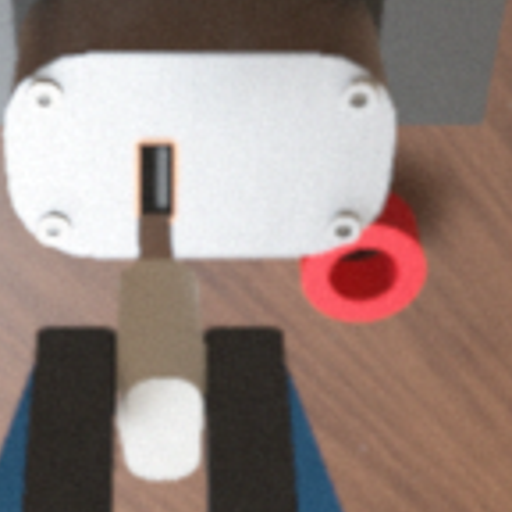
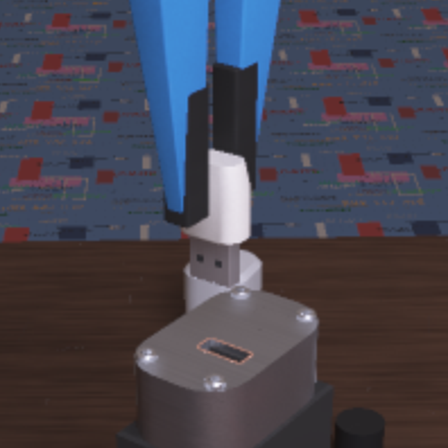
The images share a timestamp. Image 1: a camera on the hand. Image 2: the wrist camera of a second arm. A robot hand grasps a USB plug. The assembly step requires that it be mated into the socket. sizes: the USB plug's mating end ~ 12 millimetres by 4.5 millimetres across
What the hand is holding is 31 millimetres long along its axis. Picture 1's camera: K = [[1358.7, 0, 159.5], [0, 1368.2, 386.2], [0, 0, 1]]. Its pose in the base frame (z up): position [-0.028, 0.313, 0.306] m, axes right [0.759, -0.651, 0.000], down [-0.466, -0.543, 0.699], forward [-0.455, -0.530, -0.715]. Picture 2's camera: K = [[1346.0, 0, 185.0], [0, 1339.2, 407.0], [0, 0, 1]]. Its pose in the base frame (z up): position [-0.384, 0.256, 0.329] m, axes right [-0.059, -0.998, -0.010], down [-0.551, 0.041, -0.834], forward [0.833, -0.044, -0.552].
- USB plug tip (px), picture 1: (154, 254)
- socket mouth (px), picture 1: (156, 181)
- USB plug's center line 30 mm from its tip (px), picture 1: (162, 423)
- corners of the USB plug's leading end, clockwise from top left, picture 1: (135, 214), (172, 213), (172, 292), (136, 292)
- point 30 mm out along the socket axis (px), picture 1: (155, 331)
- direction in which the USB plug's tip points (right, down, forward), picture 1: [-0.03, -0.67, 0.74]
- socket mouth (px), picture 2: (224, 350)
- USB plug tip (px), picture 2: (214, 279)
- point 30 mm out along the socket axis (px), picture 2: (225, 242)
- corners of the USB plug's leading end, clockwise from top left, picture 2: (189, 276), (200, 270), (240, 282), (229, 289)
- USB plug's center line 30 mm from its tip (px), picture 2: (214, 161)
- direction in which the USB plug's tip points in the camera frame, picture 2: [0.02, 0.86, 0.51]
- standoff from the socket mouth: 19.2 mm
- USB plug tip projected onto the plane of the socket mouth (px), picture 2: (214, 347)
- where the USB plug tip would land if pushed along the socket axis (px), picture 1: (154, 163)

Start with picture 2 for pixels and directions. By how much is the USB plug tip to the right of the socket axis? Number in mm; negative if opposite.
-2.5

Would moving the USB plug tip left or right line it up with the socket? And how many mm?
right, 2.5 mm

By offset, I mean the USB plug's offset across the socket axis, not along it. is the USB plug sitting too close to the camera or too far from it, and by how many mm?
too far from the camera, 1.6 mm

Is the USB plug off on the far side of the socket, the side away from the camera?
Yes

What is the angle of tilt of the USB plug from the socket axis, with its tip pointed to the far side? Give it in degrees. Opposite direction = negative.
-3

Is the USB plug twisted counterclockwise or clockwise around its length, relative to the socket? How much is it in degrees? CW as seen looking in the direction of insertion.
0 deg

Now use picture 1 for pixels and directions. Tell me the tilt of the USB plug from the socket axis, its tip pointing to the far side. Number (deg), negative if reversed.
2
